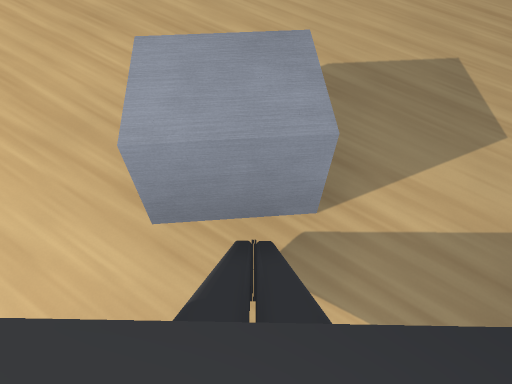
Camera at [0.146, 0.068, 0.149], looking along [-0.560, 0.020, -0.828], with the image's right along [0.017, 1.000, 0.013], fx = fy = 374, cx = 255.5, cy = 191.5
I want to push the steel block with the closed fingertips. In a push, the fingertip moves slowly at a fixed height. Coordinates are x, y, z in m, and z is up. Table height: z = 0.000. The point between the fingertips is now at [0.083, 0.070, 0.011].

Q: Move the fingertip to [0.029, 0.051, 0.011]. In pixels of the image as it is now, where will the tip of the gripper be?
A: [213, 152]

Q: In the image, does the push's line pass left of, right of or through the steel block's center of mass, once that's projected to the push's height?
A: Left of it

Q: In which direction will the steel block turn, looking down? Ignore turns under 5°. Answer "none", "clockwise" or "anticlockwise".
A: clockwise
